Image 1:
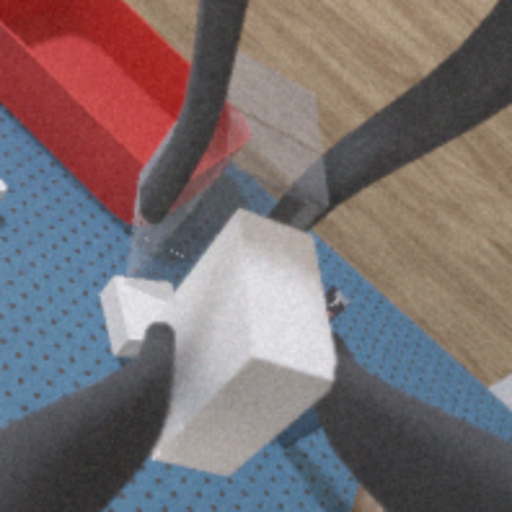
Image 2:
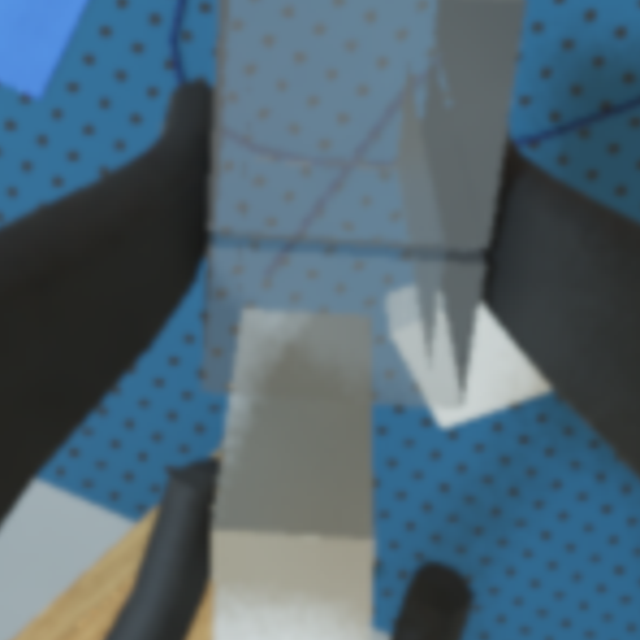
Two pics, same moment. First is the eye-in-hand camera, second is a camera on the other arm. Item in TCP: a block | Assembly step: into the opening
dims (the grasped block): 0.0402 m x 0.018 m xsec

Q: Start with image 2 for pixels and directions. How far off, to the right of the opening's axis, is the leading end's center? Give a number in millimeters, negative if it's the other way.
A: -1.3

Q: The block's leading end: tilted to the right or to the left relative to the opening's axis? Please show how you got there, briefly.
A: Leading end at (300, 410)
30 mm back along its center line: (298, 587)
If it were straight, that would be at (284, 585)
The difference has a component of 14.4 px to the right
At about 7.45 px/mm, that's 14.4 / 7.45 = 1.9 mm
Its rear end leans asin(1.9 / 30) = 4° that way, so its leading end points to the left
So: left

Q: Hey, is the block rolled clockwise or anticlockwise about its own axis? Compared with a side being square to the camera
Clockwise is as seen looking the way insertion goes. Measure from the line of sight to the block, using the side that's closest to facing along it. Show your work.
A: Across its leading end, its midline runs from (228, 406) to (372, 414)
Square to the camera, that would run from (228, 408) to (372, 412)
So it's rolled about 2° anticlockwise
So: anticlockwise

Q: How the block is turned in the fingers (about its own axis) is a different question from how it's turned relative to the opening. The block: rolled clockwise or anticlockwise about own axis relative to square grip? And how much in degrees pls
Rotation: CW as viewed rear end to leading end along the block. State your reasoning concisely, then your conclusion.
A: Across its leading end, its midline runs from (228, 406) to (372, 414)
Square in the fingers, that would run from (238, 386) to (365, 435)
So it's rolled about 25° clockwise
So: 25 degrees clockwise

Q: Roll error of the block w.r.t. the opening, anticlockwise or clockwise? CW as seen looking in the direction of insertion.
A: anticlockwise

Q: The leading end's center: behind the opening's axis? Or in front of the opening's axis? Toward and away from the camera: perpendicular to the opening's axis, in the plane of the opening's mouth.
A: in front
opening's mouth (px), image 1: (220, 248)
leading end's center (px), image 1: (228, 280)
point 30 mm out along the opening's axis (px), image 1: (218, 341)
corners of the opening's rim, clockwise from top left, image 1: (232, 171), (308, 209), (210, 310), (142, 282)
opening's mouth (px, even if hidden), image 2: (324, 262)
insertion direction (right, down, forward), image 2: [0.04, -0.91, -0.41]
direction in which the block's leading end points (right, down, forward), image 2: [-0.02, -0.92, -0.40]
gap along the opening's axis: 17.6 mm
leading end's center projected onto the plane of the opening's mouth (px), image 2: (310, 294)
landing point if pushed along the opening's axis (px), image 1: (229, 227)
